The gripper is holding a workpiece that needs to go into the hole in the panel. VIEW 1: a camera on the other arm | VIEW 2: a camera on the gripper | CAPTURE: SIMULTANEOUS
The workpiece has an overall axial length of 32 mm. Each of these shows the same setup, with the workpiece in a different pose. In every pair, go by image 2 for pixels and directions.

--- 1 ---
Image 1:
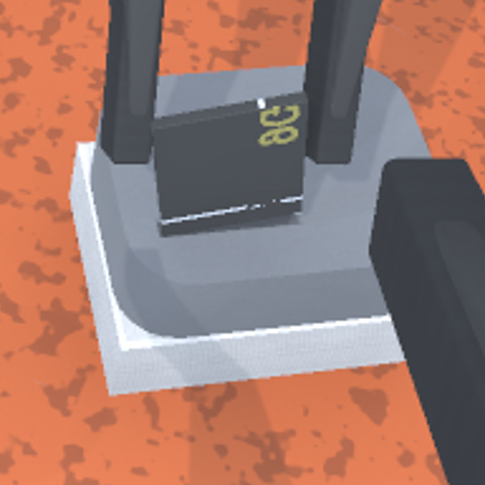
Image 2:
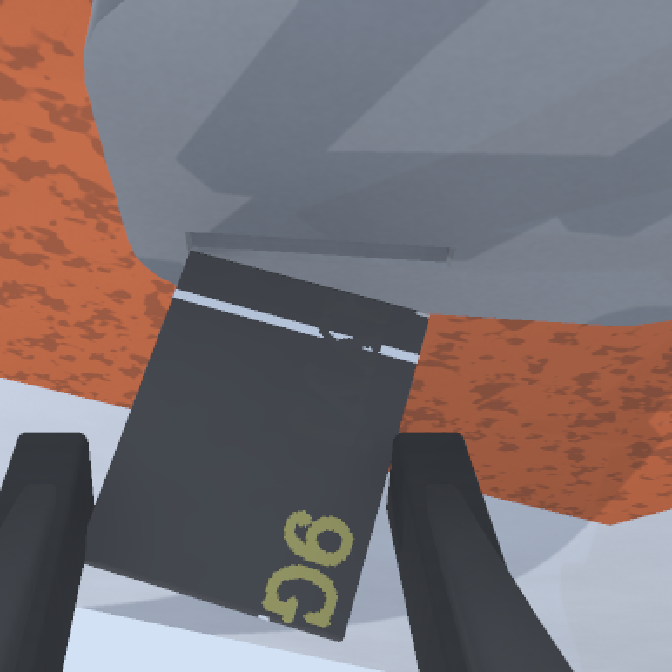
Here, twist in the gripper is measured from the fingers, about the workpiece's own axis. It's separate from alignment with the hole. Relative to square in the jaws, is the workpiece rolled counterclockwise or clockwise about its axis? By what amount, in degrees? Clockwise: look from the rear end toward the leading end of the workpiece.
0°

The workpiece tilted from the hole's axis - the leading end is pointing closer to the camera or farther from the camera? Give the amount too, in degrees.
0°

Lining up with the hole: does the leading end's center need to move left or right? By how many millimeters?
0.7 mm right

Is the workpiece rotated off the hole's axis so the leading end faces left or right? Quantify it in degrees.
12° right

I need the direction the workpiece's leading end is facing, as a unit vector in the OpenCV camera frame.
[0.29, -0.89, 0.35]

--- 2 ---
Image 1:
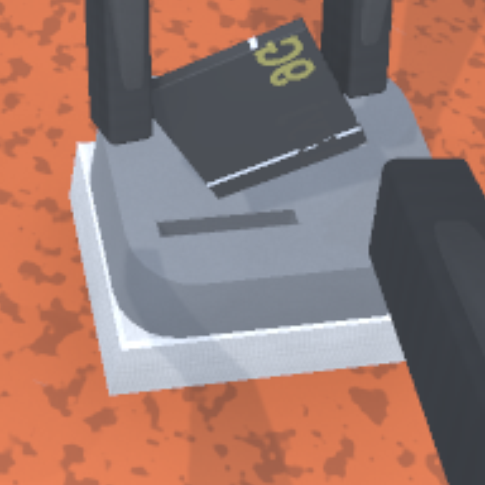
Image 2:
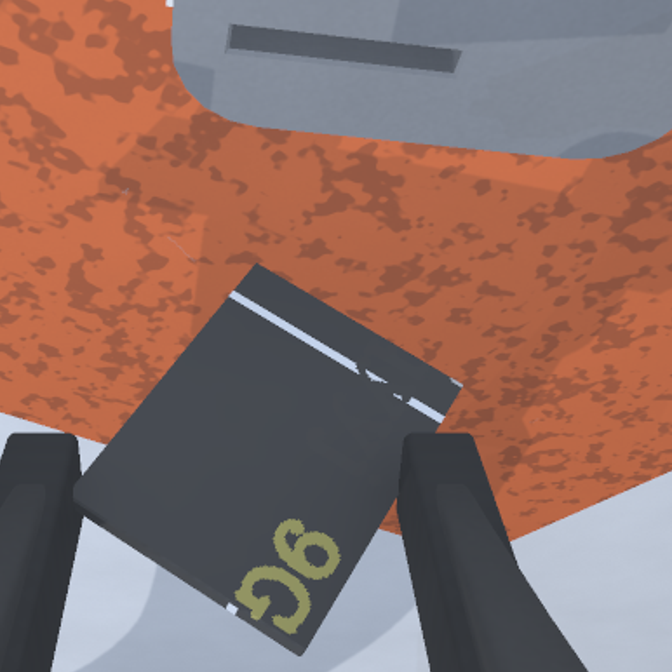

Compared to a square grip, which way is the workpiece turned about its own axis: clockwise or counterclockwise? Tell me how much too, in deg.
10° clockwise

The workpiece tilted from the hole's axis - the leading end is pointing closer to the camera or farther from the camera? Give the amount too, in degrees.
9° farther

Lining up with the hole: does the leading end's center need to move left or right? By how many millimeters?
1.2 mm right

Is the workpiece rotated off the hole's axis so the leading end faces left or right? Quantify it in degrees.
30° right

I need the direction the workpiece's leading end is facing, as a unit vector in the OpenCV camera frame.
[0.52, -0.70, 0.50]

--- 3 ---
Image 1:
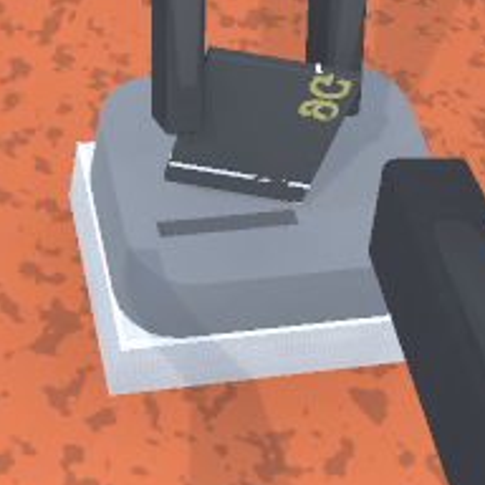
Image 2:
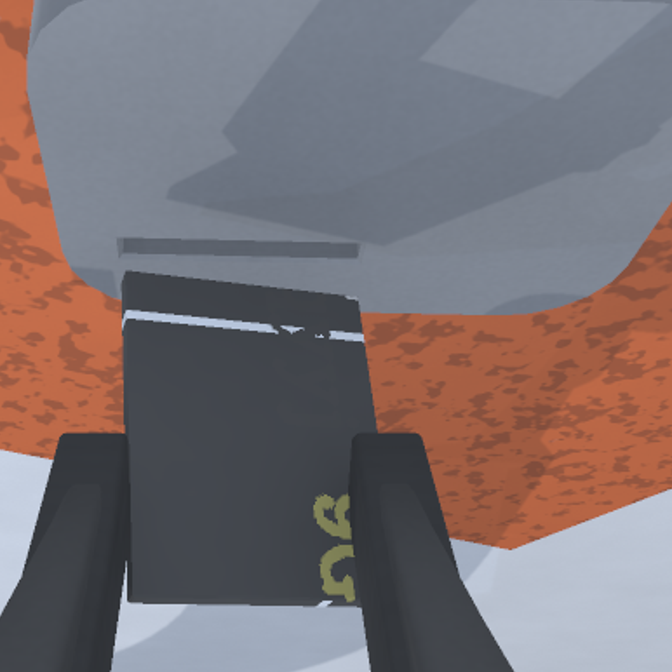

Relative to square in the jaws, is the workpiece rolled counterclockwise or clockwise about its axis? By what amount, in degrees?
17° clockwise

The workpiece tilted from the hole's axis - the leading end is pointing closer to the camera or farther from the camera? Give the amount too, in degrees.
1° farther

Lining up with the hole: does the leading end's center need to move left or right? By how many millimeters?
0.2 mm left

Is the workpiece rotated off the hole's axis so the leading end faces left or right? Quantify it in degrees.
4° left

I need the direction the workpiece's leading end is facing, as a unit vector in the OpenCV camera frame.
[-0.07, -0.89, 0.45]
